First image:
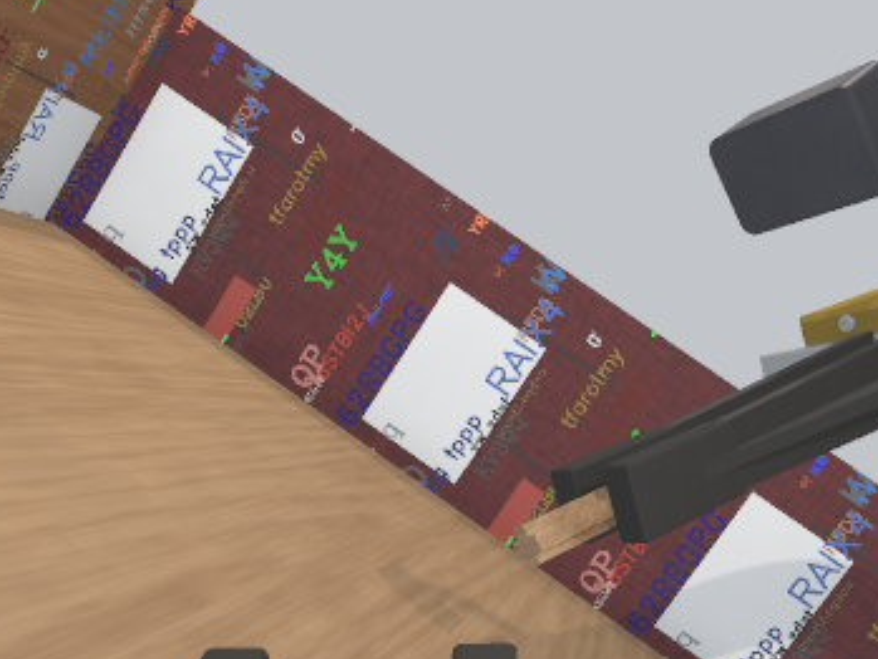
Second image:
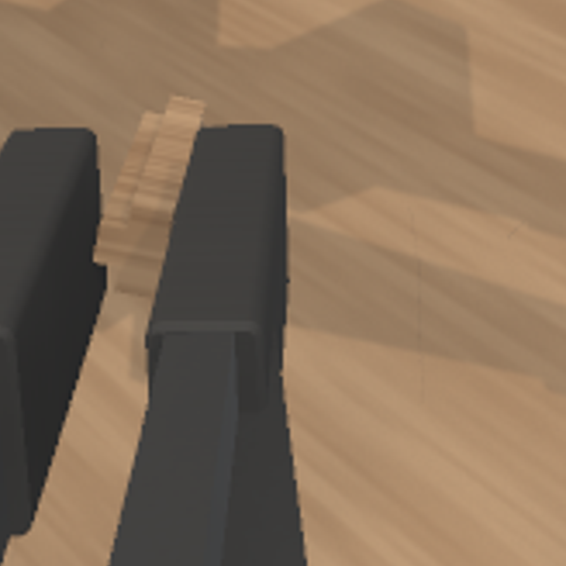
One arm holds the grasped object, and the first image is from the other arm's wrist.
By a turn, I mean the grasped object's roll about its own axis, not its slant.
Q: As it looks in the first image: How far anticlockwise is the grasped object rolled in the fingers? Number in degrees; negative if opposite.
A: 14
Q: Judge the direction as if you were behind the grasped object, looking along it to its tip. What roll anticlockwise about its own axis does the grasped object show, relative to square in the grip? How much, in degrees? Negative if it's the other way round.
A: -14
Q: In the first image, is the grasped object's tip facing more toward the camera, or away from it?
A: toward
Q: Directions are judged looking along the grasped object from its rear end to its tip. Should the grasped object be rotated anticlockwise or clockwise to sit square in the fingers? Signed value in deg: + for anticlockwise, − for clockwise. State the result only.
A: 14
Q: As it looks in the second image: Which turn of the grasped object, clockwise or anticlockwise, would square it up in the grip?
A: anticlockwise
